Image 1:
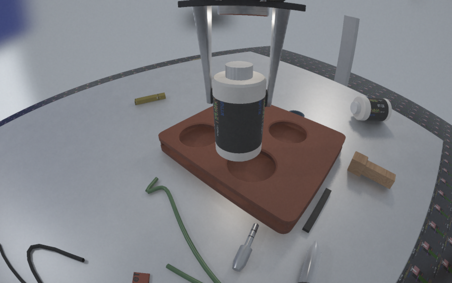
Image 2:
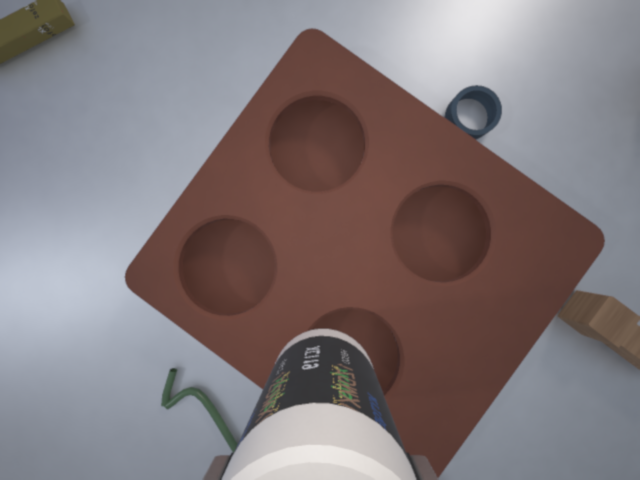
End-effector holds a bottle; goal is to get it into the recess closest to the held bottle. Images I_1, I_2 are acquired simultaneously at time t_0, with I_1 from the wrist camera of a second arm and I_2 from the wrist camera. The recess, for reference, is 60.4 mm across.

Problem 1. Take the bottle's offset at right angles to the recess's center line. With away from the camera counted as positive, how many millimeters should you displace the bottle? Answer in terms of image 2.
2 mm
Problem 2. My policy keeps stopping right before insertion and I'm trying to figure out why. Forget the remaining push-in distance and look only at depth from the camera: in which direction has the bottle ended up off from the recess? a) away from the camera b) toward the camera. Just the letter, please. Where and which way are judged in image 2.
b
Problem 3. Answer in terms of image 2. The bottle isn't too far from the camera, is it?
No, it isn't.
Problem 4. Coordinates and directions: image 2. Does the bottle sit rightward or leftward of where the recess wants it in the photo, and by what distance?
Leftward, 17 mm
